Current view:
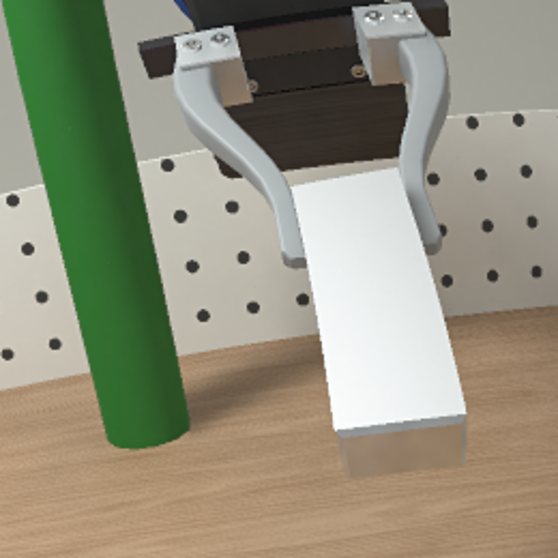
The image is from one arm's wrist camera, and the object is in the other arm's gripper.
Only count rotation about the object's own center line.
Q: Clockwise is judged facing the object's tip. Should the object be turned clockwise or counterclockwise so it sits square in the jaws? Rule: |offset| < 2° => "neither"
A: clockwise
